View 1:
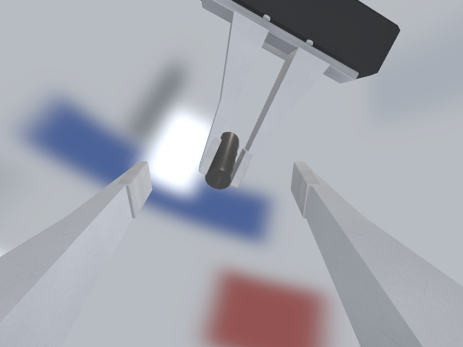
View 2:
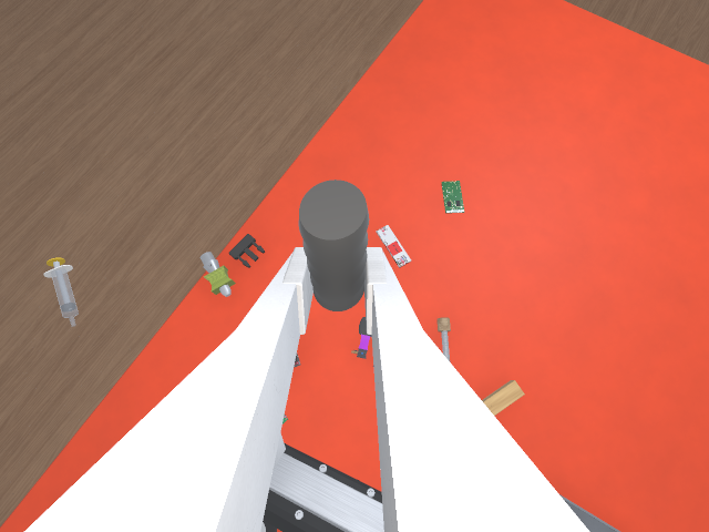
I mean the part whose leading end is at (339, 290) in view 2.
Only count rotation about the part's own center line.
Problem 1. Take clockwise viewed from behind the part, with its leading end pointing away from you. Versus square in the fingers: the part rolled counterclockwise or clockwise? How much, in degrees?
11 degrees clockwise
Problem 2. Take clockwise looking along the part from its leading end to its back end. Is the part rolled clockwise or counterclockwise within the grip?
counterclockwise
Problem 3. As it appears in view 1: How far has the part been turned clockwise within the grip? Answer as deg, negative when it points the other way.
-11
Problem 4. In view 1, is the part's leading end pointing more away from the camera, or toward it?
toward
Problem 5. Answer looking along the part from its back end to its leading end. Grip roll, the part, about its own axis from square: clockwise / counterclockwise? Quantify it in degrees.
11 degrees clockwise
